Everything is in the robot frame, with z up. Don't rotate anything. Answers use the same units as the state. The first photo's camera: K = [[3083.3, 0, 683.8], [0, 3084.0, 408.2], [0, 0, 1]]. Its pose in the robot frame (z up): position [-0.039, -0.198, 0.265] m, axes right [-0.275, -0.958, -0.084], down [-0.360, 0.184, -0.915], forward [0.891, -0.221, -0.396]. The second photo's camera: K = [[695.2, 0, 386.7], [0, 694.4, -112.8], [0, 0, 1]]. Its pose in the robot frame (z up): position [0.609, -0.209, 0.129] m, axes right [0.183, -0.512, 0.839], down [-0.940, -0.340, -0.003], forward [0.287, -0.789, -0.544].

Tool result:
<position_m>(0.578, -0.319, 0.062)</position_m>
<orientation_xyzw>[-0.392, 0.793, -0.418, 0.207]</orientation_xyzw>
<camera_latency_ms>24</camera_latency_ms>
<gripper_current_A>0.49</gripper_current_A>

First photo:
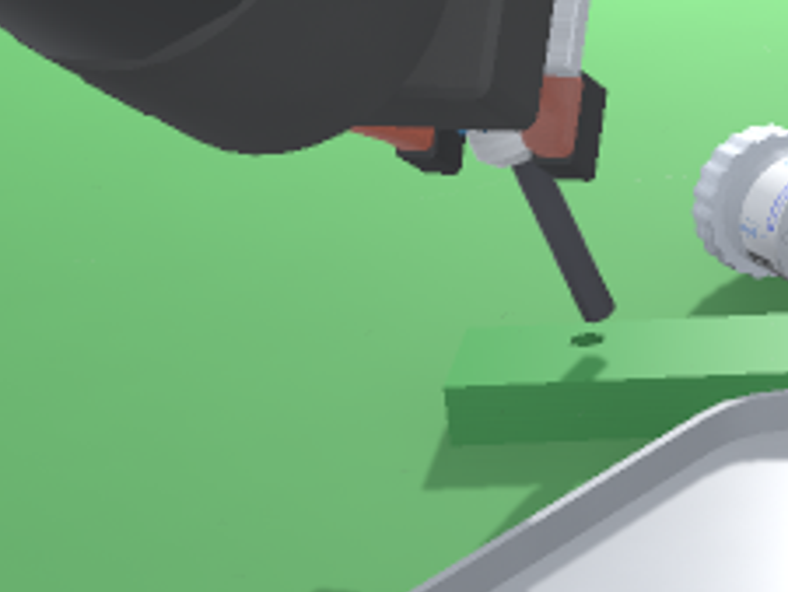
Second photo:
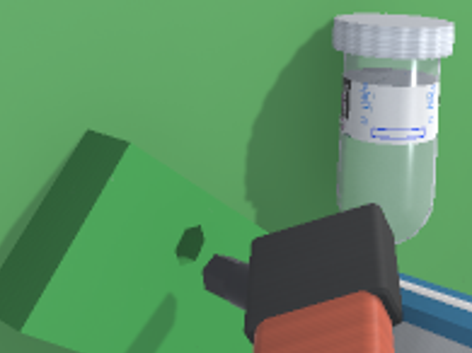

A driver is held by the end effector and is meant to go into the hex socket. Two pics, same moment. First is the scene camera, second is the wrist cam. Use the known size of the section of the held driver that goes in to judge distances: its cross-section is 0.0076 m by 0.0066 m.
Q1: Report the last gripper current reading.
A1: 0.49 A
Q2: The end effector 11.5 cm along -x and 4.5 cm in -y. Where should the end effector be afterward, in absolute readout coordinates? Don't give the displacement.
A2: (0.463, -0.364, 0.062)
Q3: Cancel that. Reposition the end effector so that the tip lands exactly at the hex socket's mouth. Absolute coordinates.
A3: (0.582, -0.316, 0.056)
